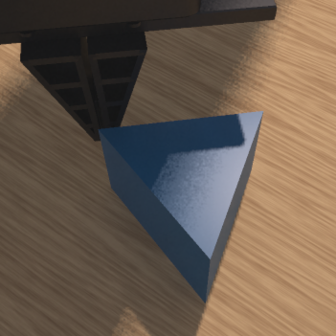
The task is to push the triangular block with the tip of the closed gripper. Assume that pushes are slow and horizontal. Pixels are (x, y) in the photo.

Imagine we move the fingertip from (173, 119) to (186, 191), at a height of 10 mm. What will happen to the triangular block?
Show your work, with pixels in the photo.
In the photo, it goes mostly down.
The center of mass is at (189, 190). Projected to the push's height, it's at (189, 204).
The push's line passes through the center of mass.
Pushing down, through the center of mass, slides it with almost no turn.
Answer: It slides along with almost no turn.
